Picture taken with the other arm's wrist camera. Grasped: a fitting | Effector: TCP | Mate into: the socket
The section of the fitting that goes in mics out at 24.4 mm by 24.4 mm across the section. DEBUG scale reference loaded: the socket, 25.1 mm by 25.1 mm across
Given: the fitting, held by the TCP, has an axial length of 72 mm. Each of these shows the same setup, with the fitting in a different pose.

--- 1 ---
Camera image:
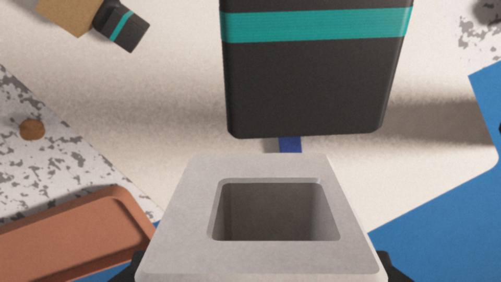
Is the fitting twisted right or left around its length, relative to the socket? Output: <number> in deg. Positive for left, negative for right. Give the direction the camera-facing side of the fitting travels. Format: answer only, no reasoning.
-4
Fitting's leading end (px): (294, 98)
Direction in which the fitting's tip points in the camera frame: [0.01, 0.80, 0.61]

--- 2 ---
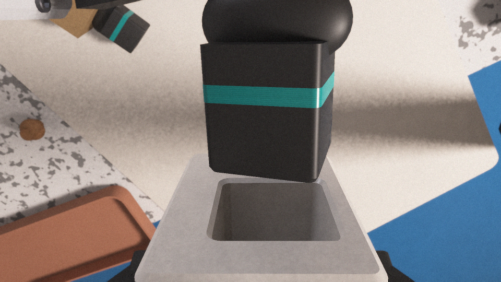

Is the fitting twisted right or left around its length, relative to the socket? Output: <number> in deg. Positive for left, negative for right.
+17
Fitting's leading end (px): (274, 157)
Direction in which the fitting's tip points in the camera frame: [0.03, 0.94, 0.33]

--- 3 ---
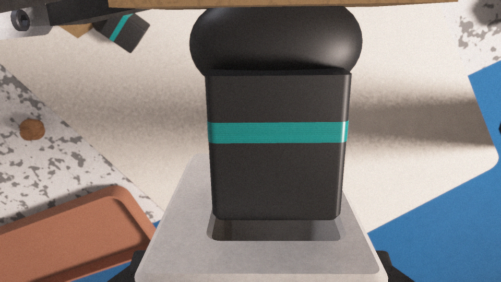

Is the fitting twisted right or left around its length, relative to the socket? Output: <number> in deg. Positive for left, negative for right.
0
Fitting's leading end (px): (273, 191)
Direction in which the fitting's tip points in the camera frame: [0.01, 0.94, 0.34]

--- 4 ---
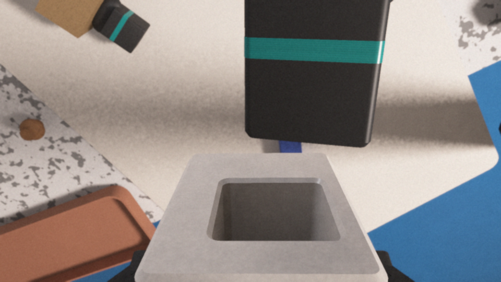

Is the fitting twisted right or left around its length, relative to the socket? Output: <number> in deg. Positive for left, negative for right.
+12
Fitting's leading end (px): (309, 123)
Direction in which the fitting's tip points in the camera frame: [0.00, 0.92, 0.38]

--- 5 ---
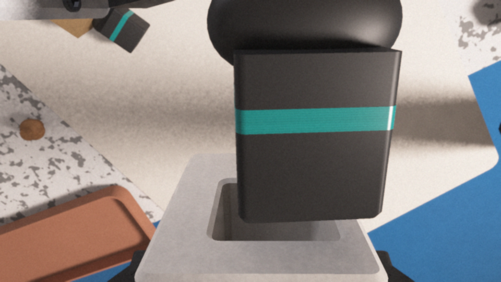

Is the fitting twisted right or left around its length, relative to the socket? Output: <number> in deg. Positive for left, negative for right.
-4
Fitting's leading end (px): (298, 188)
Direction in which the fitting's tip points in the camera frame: [0.01, 0.94, 0.34]

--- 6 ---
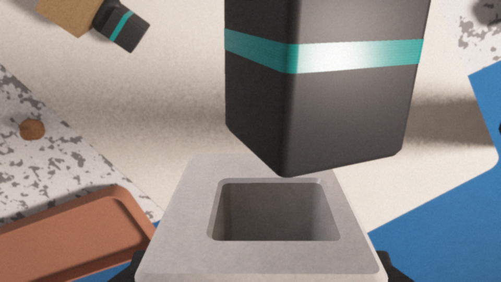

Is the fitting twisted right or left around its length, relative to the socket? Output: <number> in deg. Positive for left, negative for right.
-25
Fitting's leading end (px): (306, 140)
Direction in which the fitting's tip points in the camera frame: [-0.02, 0.92, 0.38]
